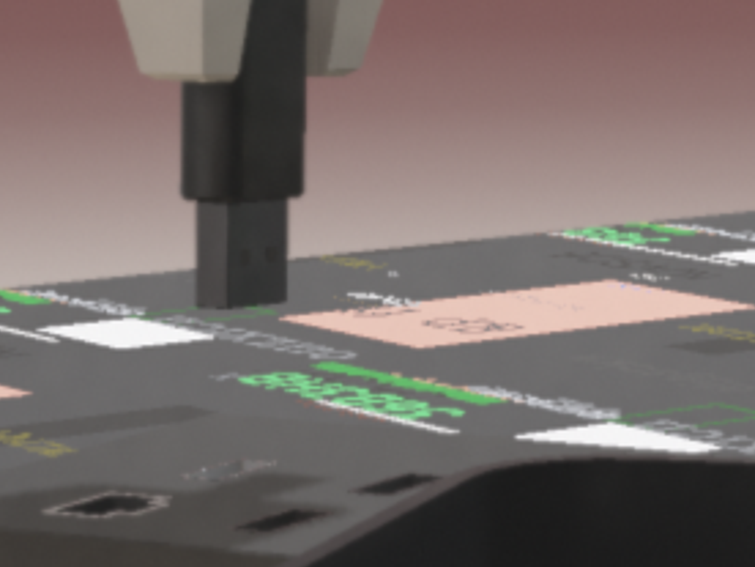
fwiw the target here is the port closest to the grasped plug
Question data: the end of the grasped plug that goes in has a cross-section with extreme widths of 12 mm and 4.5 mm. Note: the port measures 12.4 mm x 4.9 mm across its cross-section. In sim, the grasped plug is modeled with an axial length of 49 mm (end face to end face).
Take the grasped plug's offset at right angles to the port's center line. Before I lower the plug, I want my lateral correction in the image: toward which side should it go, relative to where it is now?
The right.
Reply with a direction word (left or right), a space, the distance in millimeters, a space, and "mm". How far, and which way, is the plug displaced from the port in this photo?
left 4 mm
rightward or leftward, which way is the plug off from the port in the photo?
leftward
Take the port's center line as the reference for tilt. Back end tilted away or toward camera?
away
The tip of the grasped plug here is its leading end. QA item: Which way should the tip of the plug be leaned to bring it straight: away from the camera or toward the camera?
The tip should be leaned 3° away from the camera.
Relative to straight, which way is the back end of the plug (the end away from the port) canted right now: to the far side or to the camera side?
Far side
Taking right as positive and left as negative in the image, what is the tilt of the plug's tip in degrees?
-2°
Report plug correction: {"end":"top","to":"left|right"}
{"end":"top","to":"left"}
